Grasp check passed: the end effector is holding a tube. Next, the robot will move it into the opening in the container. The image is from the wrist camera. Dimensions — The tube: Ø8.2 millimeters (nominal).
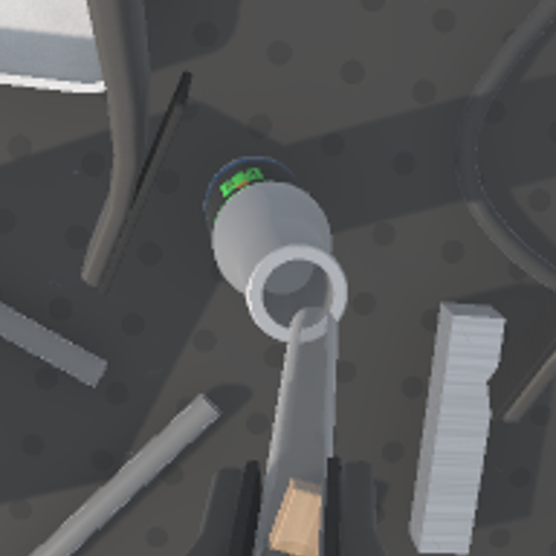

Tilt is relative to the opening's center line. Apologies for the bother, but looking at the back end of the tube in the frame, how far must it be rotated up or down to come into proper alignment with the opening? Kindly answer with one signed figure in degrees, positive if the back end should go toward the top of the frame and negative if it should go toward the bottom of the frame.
+3°
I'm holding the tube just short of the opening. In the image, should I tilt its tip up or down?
Down
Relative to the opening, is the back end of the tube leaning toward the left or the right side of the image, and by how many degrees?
Toward the left side, 9 degrees
